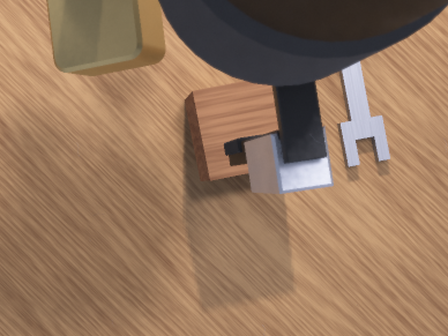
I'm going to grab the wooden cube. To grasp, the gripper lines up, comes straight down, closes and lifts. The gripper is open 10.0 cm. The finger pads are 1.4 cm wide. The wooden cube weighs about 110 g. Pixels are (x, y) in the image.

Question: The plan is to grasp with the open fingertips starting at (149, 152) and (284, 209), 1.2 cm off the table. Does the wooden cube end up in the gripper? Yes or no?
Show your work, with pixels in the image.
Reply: Way in: clear.
The fingers overlap it by 4.5 cm from their tips.
They meet a corner or a slope.
That's too steep for friction to hold.
Answer: No
